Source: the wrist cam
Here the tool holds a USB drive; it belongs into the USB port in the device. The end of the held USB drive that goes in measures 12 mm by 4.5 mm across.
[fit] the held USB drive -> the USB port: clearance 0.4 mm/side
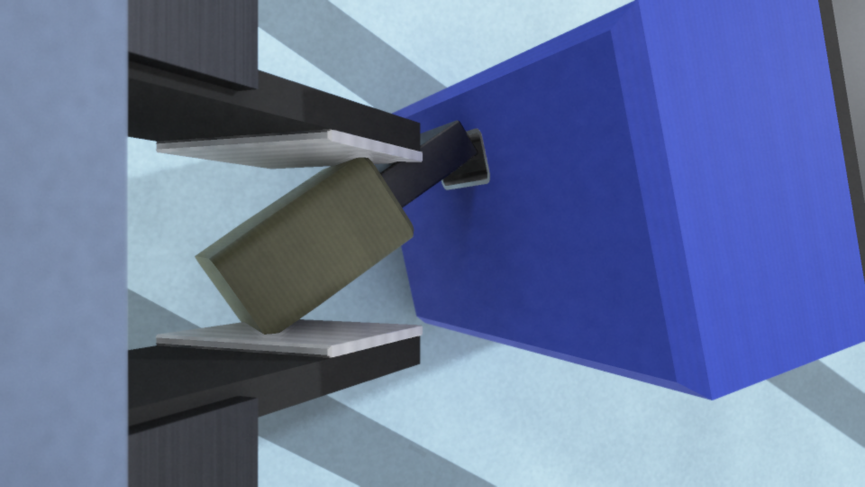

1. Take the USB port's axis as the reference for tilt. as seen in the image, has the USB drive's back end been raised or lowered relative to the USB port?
it's been lowered.
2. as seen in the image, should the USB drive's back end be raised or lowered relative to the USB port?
it should be raised.
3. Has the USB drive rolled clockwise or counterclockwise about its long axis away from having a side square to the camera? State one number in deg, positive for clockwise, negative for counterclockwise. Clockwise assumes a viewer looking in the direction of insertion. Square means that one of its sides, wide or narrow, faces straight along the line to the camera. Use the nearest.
7
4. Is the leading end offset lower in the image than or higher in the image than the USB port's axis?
higher
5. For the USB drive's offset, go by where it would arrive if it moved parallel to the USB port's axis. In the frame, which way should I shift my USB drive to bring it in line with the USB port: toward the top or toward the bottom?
bottom
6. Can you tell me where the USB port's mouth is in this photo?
(460, 160)
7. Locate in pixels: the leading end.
(448, 142)
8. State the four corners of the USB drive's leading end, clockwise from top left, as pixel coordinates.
(420, 133), (459, 118), (480, 153), (439, 163)
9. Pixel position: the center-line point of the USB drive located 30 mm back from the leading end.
(235, 291)
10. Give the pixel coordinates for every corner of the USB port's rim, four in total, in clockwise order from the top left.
(435, 145), (479, 132), (489, 178), (444, 186)
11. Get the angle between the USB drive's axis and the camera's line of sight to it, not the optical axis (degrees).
67°
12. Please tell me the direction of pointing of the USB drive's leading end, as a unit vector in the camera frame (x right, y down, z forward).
[0.76, -0.57, 0.31]
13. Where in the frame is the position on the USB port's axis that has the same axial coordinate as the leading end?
(454, 162)
